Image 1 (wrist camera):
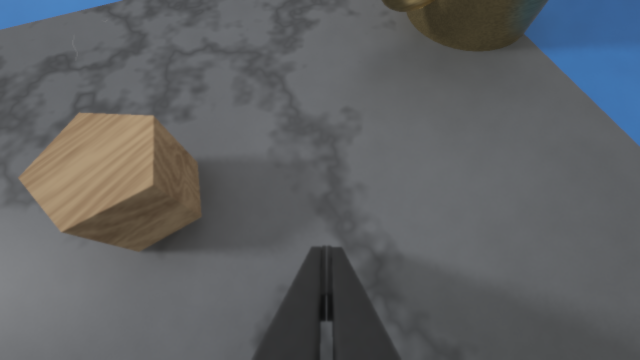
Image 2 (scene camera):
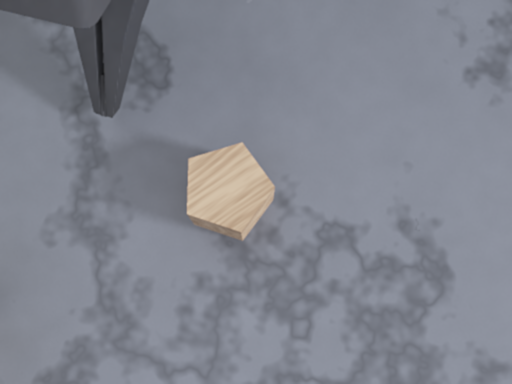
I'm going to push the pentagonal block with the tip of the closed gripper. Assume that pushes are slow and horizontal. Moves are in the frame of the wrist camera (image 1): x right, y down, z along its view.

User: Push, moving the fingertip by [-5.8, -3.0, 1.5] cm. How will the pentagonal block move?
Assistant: It slides, and turns counterclockwise by about 10° (seen from above).
